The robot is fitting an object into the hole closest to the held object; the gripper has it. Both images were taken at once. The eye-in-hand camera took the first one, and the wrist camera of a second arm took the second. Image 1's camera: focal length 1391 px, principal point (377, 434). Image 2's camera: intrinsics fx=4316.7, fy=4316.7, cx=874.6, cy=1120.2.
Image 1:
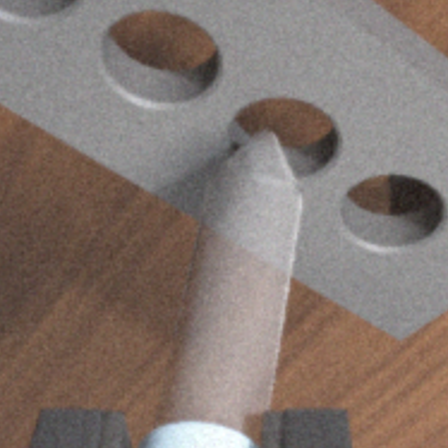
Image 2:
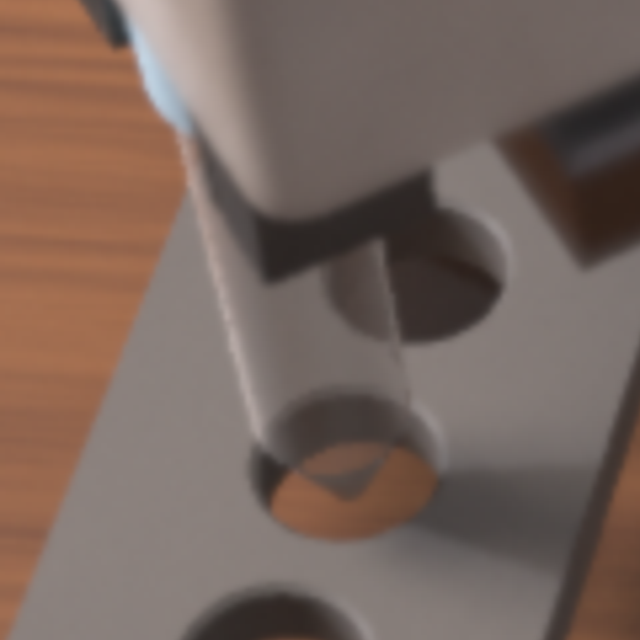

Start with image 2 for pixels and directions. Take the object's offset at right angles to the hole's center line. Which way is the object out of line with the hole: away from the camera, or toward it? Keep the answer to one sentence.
It is out of line toward the camera.
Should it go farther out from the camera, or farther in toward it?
Farther out from the camera, 1.8 mm.
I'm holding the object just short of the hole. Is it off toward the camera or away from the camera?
It's off toward the camera.
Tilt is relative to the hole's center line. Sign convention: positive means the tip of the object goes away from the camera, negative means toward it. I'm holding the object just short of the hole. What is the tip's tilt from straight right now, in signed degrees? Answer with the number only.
5
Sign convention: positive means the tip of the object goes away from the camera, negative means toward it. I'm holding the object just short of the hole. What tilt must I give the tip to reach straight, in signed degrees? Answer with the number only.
-5
